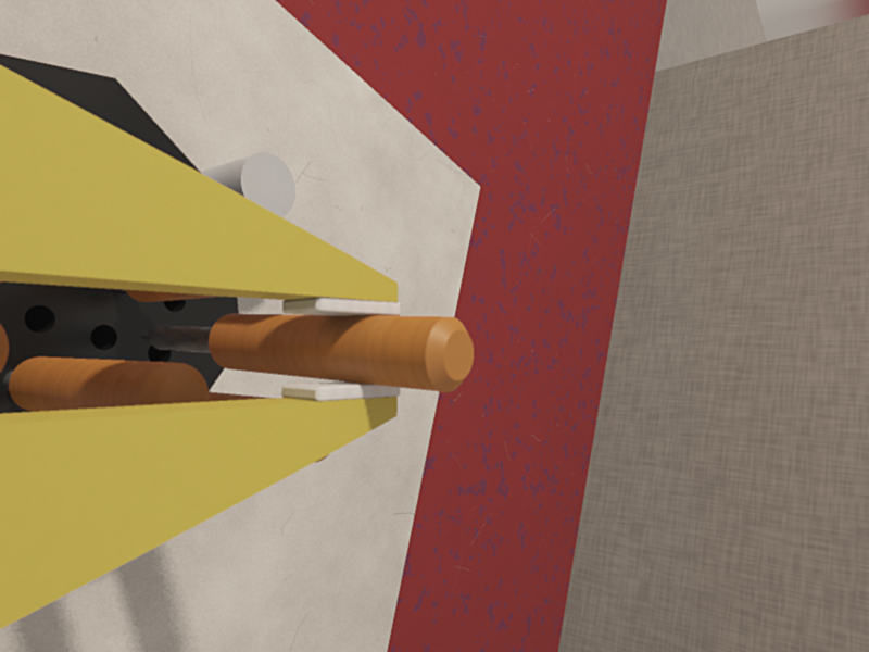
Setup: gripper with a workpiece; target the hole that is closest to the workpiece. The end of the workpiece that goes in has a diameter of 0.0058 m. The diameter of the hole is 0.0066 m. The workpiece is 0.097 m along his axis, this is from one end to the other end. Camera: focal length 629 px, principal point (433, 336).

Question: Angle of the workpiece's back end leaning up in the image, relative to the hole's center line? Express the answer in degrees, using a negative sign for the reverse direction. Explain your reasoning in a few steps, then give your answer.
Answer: Leading end at (143, 336)
50 mm back along its center line: (268, 343)
If it were straight, that would be at (264, 335)
The difference has a component of 8.7 px down in the image
At about 4.97 px/mm, that's 8.7 / 4.97 = 1.8 mm
Its back end leans asin(1.8 / 50) = 2° that way, so its leading end points up in the image
Answer: -2
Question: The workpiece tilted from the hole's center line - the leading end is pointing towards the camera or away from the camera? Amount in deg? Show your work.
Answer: If it were straight, the workpiece would be seen about 26° from end-on
It's seen about 27° from end-on
Its back end leans 27 - 26 = 1° away from the camera, so its leading end points towards the camera
Answer: 1 degree towards
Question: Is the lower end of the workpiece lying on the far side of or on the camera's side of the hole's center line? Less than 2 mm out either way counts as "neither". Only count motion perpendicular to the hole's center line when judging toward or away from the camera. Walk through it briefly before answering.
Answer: Leading end at (143, 336), hole at (104, 337)
Gap along the axis ≈ 10.7 mm
Pushed straight in, it lands at (123, 336)
Its miss has a component of 19.3 px away from the camera
Scale that way ≈ 3.97 px/mm
Offset = 19.3 / 3.97 = 4.9 mm
Answer: far side
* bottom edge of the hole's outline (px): (104, 350)
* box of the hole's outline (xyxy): [90, 324, 117, 350]
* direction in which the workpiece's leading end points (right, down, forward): [-0.79, -0.03, 0.61]
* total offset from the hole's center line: 4.9 mm
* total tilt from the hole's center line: 2 degrees
